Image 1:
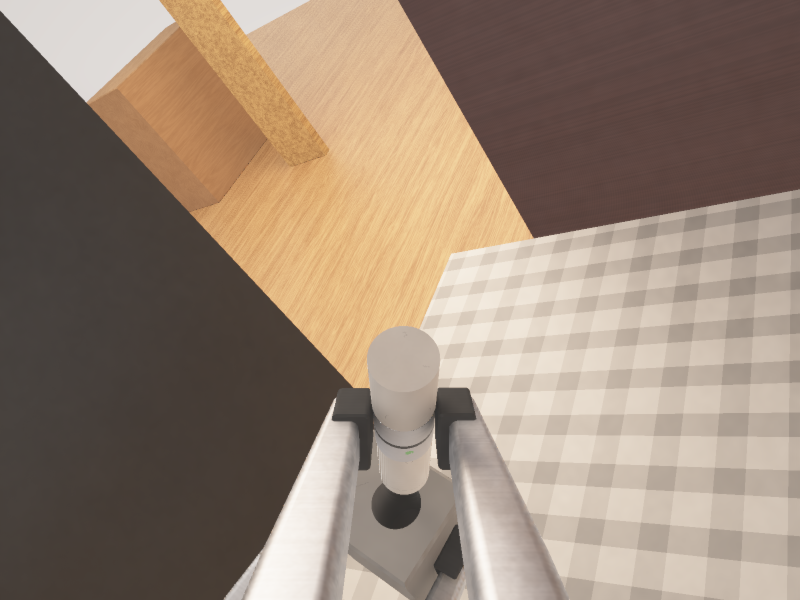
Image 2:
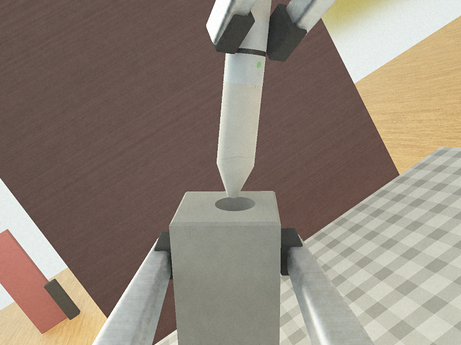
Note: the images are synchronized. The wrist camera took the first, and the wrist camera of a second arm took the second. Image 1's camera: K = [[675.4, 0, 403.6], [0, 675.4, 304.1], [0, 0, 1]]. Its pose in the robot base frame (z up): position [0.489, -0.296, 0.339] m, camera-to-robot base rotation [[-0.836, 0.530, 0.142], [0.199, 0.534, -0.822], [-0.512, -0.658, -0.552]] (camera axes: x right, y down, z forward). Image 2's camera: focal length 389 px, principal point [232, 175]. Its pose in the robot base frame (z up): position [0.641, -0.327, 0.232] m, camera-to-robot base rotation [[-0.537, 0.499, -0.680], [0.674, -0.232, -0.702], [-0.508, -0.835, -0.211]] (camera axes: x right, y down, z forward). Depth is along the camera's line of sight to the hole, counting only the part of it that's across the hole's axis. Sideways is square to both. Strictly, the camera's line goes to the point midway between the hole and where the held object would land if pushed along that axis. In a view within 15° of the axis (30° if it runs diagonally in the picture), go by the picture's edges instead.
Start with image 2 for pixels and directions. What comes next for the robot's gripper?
Tilt the held vial's back end 7° to the left and 4° toward the viewer, pivoting on its tip. Shift the held vial 1.0 mm to the right and 6.4 mm toward the viewer. Then guide it straight in.
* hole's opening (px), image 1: [396, 503]
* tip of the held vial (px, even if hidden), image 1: [404, 482]
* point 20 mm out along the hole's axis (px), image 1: [385, 484]
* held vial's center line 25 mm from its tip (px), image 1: [404, 455]
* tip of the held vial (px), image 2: [232, 196]
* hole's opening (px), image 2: [235, 203]
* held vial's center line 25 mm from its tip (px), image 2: [238, 130]
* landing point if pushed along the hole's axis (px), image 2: [232, 197]
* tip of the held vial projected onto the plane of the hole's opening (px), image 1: [404, 482]

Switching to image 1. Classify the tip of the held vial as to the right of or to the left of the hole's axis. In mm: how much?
5.0 mm right
